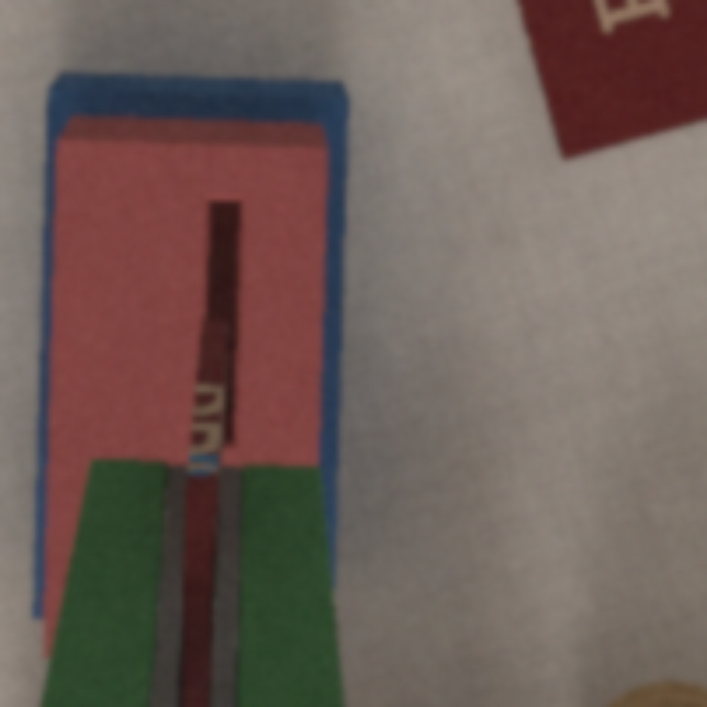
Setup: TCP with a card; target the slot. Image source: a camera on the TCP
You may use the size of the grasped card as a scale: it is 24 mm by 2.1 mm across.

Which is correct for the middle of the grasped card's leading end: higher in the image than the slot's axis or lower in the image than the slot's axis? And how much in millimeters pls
1.4 mm lower
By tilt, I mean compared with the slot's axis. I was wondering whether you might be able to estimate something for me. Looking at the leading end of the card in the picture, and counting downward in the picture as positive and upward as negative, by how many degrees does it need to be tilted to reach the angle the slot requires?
+9°
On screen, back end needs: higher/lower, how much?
Higher, 9°
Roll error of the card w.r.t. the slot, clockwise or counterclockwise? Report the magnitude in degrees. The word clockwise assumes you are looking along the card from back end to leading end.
0 degrees
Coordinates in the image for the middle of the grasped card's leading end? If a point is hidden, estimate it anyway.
x=210, y=456
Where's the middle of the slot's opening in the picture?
x=221, y=321
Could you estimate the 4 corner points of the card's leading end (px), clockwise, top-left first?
x=201, y=318, x=227, y=319, x=218, y=591, x=194, y=590
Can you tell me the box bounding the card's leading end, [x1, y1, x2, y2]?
[194, 318, 227, 591]
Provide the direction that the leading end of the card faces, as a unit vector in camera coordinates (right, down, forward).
[0.03, -0.17, 0.99]
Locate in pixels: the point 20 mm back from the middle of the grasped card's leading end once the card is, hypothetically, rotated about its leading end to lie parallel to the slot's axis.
x=205, y=526
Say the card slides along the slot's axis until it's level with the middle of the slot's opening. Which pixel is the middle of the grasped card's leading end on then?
x=219, y=335
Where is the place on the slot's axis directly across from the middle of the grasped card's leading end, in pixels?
x=213, y=440
